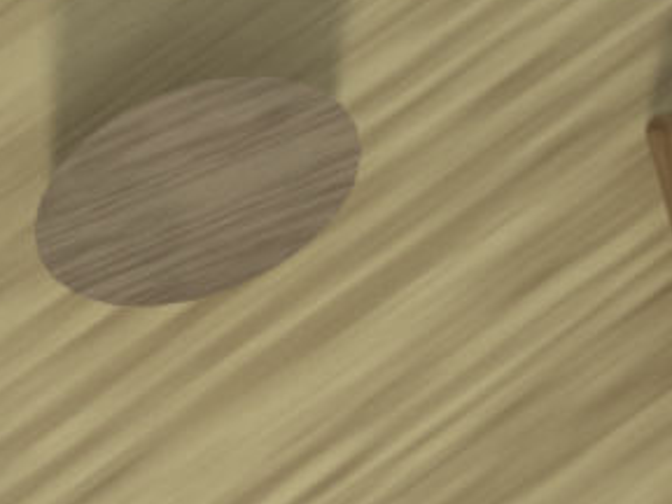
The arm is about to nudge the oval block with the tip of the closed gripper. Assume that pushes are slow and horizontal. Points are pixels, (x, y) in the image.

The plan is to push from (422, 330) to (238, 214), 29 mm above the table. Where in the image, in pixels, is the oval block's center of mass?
(194, 184)

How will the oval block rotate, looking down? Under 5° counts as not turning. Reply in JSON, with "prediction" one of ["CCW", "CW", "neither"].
{"prediction": "neither"}
